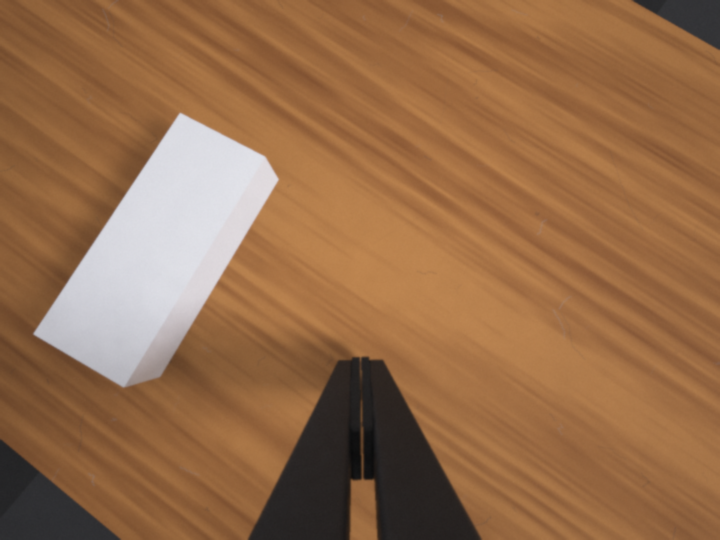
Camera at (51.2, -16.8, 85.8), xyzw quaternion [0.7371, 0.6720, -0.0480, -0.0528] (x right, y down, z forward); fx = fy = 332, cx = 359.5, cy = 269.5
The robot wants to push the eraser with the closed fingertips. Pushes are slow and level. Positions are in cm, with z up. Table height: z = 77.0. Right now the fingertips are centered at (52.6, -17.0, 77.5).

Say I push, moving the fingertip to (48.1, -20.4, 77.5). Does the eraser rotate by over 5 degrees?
Yes
